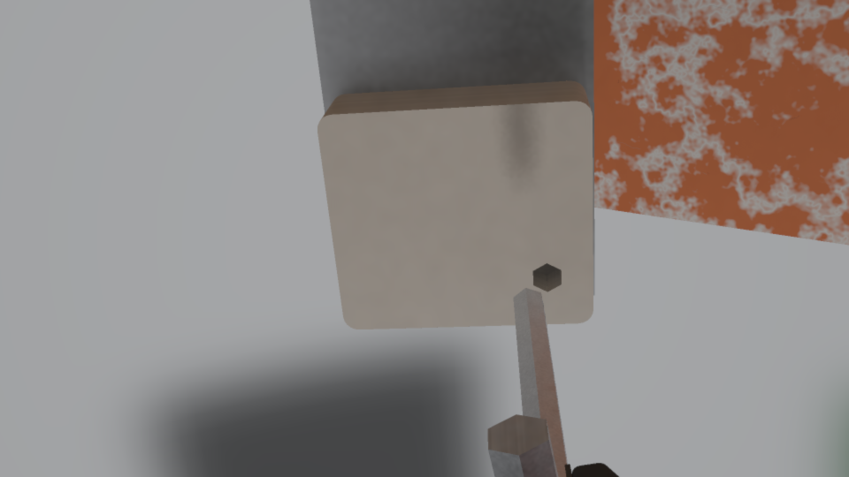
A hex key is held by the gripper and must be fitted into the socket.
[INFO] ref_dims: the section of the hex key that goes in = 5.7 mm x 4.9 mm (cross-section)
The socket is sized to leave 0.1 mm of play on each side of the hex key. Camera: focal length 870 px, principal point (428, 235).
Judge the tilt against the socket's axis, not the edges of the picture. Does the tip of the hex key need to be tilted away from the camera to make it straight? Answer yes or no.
no

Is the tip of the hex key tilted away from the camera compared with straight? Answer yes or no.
yes

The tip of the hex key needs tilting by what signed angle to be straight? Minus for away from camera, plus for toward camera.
+2°

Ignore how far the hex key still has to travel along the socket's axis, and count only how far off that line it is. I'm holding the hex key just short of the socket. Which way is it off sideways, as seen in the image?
Left.

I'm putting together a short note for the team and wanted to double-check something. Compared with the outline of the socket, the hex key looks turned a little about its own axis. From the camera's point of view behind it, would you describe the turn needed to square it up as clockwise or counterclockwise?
Clockwise

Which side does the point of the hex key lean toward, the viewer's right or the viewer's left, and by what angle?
The viewer's left, 2°

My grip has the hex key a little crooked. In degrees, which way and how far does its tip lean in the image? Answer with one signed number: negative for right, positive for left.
2°
